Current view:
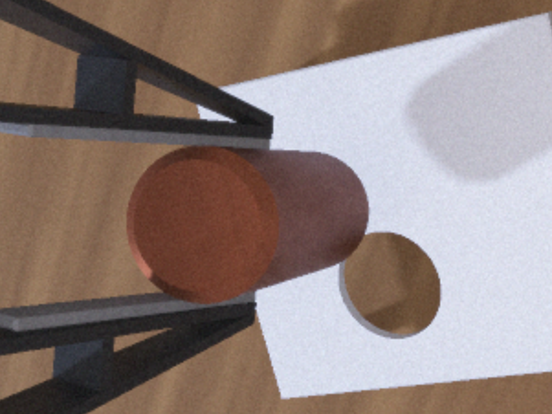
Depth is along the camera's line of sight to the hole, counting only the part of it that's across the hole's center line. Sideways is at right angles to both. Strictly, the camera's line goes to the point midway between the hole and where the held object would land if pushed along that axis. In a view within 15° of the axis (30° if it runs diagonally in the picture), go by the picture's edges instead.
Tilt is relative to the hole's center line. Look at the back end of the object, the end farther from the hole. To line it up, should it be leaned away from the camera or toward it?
Away
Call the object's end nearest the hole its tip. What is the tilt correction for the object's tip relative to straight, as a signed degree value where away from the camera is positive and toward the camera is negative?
-17°
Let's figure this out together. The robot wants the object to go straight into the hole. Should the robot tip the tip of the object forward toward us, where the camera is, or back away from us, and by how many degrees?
Forward toward us, 17 degrees.
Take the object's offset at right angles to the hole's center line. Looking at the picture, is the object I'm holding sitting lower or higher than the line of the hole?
higher
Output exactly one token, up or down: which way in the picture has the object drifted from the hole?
up
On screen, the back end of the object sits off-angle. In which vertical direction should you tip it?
Down
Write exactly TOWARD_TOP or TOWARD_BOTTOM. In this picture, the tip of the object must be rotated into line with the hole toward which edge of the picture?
TOWARD_TOP
